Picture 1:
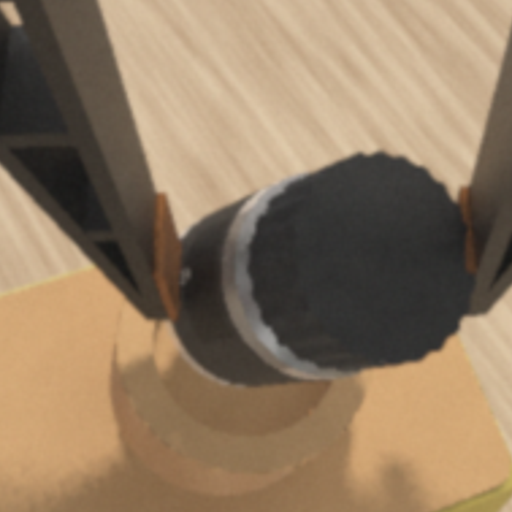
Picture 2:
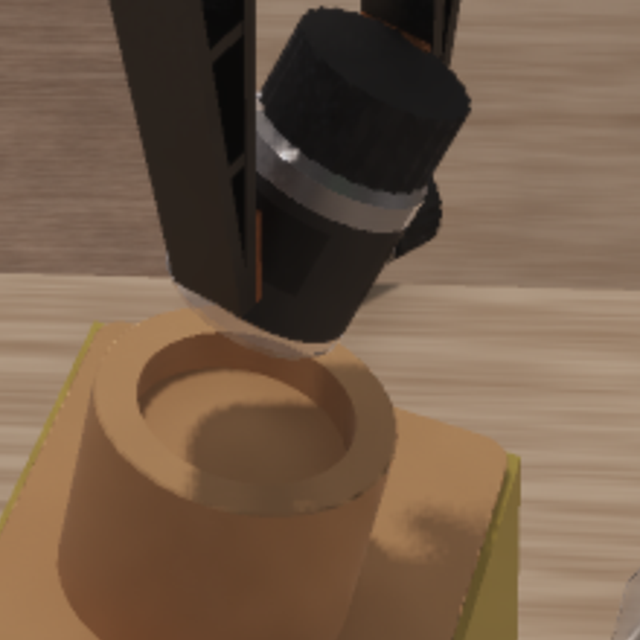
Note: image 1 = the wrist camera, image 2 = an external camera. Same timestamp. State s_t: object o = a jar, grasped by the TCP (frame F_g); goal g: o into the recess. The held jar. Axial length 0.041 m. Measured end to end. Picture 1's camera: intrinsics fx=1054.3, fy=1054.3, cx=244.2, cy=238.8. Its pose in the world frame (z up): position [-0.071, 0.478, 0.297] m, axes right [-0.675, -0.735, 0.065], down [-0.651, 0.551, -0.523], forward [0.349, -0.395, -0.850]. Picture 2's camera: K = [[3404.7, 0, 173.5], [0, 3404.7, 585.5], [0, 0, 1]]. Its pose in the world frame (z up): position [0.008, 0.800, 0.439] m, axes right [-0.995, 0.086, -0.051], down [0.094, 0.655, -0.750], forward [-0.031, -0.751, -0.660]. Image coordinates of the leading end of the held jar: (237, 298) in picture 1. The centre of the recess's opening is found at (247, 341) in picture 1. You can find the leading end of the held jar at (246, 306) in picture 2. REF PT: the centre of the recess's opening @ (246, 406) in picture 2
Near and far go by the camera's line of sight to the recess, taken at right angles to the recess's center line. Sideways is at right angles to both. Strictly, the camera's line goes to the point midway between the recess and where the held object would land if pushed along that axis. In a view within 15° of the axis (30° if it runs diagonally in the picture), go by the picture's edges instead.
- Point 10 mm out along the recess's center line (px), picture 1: (256, 327)
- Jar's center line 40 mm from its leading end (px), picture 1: (383, 258)
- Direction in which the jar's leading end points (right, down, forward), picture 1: [-0.44, 0.17, 0.88]
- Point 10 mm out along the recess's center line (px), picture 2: (259, 354)
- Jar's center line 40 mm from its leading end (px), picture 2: (382, 70)
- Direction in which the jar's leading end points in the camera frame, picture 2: [-0.44, 0.74, 0.51]
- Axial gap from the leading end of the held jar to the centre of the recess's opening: 20.8 mm
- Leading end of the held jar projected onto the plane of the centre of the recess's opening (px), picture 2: (219, 415)
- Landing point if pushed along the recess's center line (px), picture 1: (220, 331)

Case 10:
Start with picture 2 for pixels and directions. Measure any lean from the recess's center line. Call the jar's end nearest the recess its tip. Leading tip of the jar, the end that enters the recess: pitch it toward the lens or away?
Away

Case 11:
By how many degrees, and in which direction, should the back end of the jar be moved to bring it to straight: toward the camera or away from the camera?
13°, toward the camera

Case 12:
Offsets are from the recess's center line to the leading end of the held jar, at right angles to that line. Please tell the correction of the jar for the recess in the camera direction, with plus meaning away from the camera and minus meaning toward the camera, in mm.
+3.4 mm

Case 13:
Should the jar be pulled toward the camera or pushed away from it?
pushed

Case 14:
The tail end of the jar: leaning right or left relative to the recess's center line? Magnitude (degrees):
Right, 14°
